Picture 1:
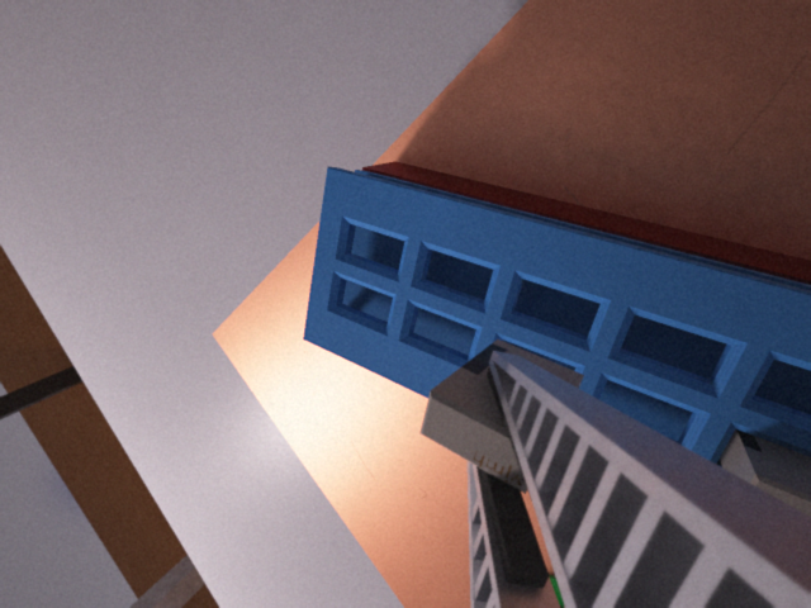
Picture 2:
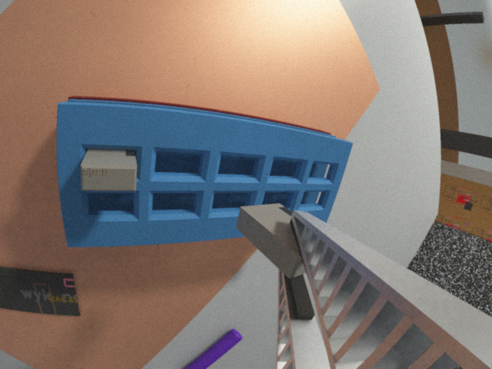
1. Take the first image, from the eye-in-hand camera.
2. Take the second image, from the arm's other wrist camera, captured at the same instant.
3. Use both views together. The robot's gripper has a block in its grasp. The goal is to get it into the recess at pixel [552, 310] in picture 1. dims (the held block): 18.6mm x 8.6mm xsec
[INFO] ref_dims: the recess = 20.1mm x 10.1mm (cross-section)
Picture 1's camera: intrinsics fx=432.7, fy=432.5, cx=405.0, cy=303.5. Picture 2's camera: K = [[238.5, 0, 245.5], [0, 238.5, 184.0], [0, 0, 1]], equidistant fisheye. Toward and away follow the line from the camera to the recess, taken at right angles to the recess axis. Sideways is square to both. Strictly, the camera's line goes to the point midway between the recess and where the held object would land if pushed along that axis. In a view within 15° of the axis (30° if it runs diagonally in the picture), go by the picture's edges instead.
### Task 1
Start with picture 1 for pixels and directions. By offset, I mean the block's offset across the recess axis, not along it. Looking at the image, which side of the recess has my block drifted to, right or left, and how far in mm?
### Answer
Right, 0.9 mm
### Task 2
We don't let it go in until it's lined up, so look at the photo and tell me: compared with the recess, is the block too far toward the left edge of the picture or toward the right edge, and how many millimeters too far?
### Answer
Toward the right edge, 0.9 mm
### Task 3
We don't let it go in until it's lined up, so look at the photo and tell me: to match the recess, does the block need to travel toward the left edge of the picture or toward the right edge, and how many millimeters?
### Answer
Toward the left edge, 0.9 mm
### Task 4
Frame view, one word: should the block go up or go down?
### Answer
up
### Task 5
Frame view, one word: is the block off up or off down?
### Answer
down
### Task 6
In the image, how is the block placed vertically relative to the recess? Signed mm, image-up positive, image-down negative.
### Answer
-8.2 mm
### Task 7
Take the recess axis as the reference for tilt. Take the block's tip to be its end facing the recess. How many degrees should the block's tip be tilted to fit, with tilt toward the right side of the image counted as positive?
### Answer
-4°
